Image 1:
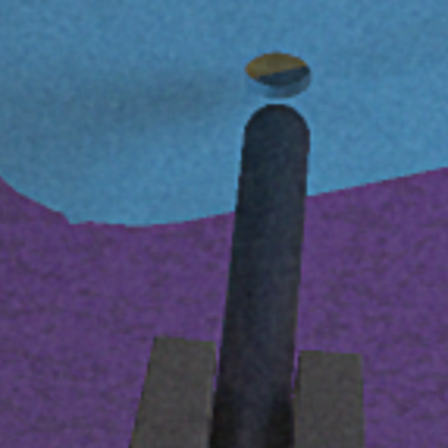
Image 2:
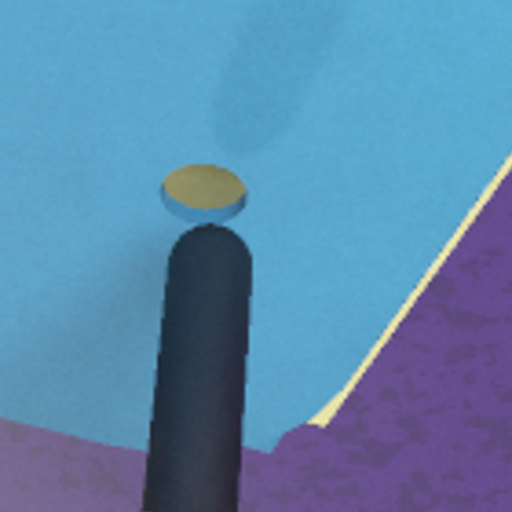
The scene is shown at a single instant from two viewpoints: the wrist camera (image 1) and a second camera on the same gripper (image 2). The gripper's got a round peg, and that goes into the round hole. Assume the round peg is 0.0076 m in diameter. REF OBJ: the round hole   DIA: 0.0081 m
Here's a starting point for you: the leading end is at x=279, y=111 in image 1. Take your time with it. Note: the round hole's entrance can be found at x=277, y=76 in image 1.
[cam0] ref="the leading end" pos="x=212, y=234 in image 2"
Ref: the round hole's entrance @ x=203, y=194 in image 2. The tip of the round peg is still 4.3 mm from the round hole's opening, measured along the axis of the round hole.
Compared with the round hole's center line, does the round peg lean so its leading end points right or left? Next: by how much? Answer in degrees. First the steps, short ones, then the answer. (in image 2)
Leading end at x=212, y=234
20 mm back along its center line: x=197, y=423
If it were straight, that would be at x=200, y=414
The difference has a component of 2.8 px left
At about 12.24 px/mm, that's 2.8 / 12.24 = 0.2 mm
Its rear end leans asin(0.2 / 20) = 1° that way, so its leading end points right
Answer: 1° right

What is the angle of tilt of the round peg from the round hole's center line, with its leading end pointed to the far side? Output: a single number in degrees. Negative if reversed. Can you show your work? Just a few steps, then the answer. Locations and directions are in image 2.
If it were straight, the round peg would be seen about 47° from end-on
It's seen about 51° from end-on
Its rear end leans 51 - 47 = 4° to the far side, so its leading end points to the near side
Answer: -4
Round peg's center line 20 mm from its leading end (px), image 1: x=265, y=259
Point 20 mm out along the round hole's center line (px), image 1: x=275, y=216
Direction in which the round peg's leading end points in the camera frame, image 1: [0.08, -0.76, 0.65]
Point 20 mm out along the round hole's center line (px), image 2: x=190, y=367
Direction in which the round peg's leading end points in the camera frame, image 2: [0.08, -0.76, 0.65]
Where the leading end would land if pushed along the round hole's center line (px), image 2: x=215, y=199
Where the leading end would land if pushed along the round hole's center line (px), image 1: x=279, y=83
